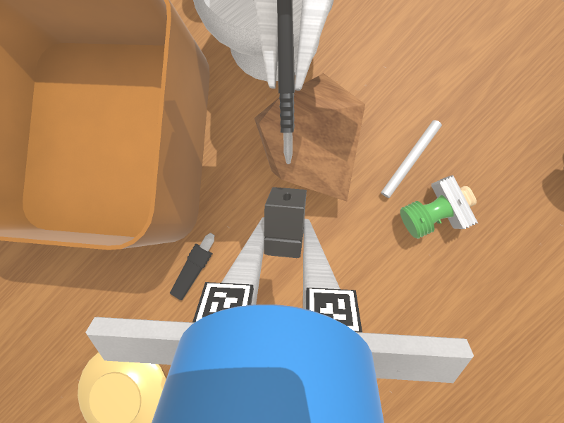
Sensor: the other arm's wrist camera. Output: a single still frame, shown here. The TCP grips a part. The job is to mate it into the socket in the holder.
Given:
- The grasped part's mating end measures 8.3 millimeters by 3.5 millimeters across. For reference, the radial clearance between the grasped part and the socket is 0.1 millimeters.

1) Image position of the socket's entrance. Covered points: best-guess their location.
[286, 196]
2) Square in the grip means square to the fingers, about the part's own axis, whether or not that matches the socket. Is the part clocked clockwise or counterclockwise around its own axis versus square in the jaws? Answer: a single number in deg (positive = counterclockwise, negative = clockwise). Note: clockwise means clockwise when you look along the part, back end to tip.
0
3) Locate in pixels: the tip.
[288, 162]
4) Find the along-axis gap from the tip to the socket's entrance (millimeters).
15
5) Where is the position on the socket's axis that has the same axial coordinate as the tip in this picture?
[288, 162]
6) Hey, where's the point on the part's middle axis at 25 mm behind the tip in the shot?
[287, 98]
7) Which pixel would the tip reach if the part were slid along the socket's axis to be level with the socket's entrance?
[286, 196]
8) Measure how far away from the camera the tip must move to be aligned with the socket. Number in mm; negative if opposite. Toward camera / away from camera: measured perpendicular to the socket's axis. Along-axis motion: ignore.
0
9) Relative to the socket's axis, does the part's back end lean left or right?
left
